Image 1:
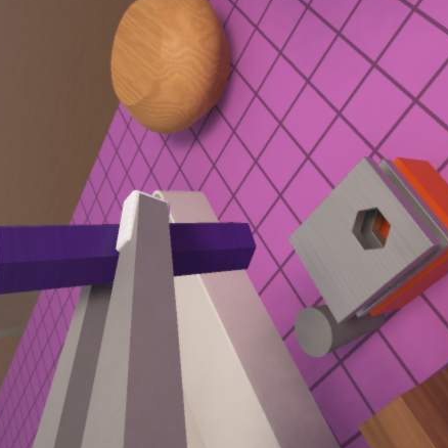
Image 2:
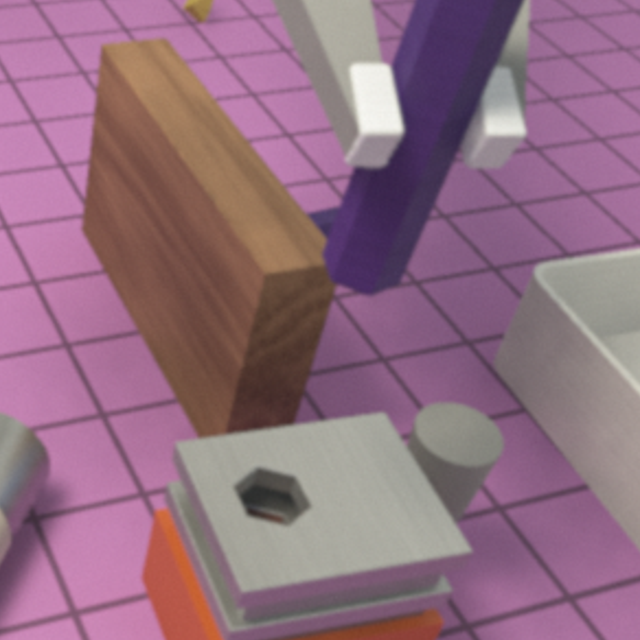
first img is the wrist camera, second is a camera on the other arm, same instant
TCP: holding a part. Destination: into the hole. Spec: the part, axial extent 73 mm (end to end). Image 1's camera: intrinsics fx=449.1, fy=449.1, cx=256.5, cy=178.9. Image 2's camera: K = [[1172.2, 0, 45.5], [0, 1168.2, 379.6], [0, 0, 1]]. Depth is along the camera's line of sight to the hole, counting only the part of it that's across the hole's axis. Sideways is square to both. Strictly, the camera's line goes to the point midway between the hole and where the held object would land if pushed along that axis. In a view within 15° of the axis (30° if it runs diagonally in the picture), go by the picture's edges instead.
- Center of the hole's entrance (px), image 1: x=370, y=228
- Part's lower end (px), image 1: x=242, y=244
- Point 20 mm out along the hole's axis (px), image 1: x=342, y=231
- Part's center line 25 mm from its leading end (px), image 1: x=175, y=248
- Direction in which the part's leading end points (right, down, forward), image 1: [0.77, 0.05, 0.64]
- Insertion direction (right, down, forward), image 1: [0.73, 0.03, 0.68]
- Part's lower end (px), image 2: x=358, y=273
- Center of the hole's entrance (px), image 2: x=272, y=494
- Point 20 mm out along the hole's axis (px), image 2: x=289, y=439
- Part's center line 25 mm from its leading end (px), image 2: x=398, y=175
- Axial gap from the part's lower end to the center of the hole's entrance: 70 mm
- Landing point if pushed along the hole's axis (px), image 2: x=288, y=493
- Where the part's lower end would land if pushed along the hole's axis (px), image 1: x=363, y=234

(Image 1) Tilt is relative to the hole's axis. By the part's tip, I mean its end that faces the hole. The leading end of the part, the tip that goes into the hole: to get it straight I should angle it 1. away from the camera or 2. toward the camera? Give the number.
1

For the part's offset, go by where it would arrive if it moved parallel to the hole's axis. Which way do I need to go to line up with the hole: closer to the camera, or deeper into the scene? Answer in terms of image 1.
Closer to the camera.

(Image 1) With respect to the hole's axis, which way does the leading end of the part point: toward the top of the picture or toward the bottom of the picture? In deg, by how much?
1° down

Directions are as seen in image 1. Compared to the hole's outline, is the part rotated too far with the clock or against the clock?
with

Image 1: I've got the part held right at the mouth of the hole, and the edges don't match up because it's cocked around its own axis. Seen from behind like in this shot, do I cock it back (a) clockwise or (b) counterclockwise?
b
